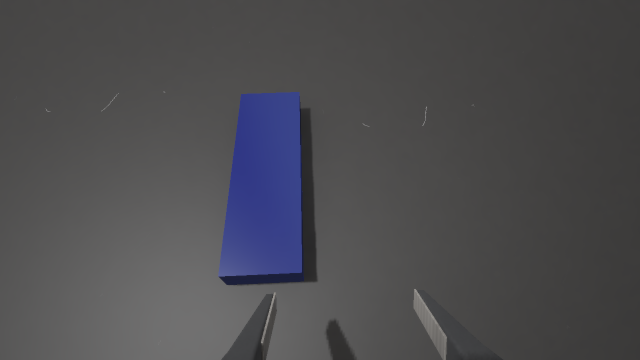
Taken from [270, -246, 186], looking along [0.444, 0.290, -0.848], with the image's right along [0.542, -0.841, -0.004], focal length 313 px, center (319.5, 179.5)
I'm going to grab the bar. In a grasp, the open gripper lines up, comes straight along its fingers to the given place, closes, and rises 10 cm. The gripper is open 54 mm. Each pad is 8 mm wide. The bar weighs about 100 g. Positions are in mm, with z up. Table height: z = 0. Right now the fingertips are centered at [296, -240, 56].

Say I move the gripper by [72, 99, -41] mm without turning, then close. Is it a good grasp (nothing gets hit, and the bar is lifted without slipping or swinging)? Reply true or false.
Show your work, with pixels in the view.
Open fingertips: [232, 141] and [310, 139]
Their height above the table: 15 mm
Way in: clear.
The fingers overlap it by 8 mm from their tips.
Width at the pads: 44 mm
Once gripped, the pads press on it head-on.
Weight: about 100 g
Center of mass: [268, 175]
The pads can hold that.
Answer: true
